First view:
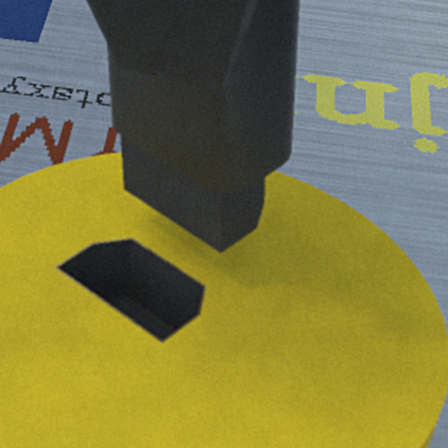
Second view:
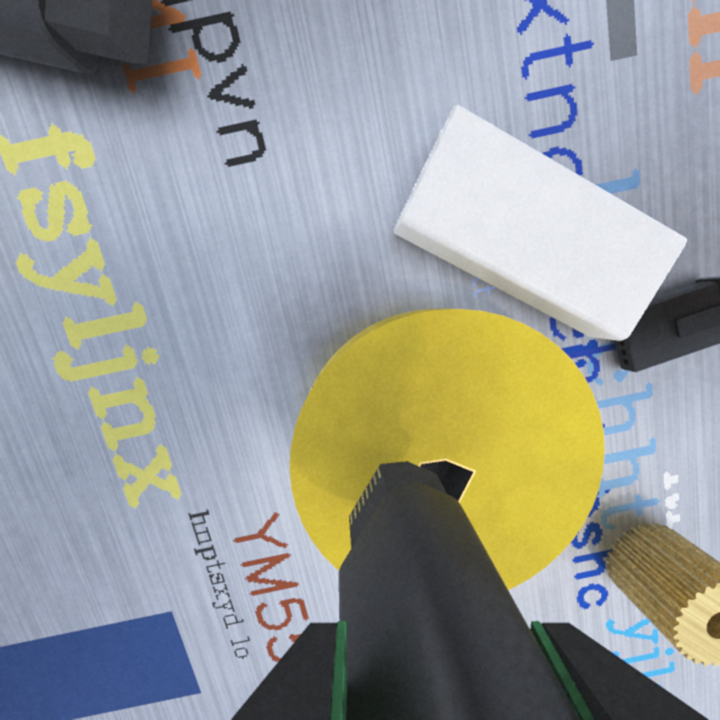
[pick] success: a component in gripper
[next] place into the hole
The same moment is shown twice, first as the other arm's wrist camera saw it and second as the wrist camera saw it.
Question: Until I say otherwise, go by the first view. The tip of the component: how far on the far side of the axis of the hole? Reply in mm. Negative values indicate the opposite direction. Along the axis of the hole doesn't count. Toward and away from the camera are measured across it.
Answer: 11
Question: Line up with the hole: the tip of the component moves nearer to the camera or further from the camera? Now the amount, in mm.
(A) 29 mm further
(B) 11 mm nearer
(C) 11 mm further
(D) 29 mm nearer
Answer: B
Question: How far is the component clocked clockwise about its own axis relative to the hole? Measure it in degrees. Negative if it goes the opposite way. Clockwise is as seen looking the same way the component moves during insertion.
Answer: 4.3
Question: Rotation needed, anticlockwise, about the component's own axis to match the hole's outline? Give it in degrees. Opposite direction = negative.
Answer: 4.3
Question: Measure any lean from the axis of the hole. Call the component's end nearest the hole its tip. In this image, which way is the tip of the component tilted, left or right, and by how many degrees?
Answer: Right, 6.2 degrees
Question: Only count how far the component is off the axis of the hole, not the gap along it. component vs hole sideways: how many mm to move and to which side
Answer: 8 mm, left
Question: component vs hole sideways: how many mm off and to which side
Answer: 8 mm, right
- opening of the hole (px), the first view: [138, 282]
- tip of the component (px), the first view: [200, 202]
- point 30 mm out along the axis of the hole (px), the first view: [153, 128]
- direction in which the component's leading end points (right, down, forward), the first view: [0.05, 0.72, 0.69]
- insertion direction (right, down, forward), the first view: [-0.06, 0.74, 0.67]
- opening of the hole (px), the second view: [431, 498]
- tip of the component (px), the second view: [388, 499]
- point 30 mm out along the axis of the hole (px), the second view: [474, 599]
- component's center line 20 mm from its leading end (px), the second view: [407, 576]
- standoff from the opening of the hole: 9 mm
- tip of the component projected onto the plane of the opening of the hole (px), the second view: [384, 479]
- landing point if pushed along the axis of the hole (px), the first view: [195, 243]
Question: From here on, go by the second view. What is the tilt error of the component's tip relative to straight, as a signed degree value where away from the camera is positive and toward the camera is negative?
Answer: -6.3°
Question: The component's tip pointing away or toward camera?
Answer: toward
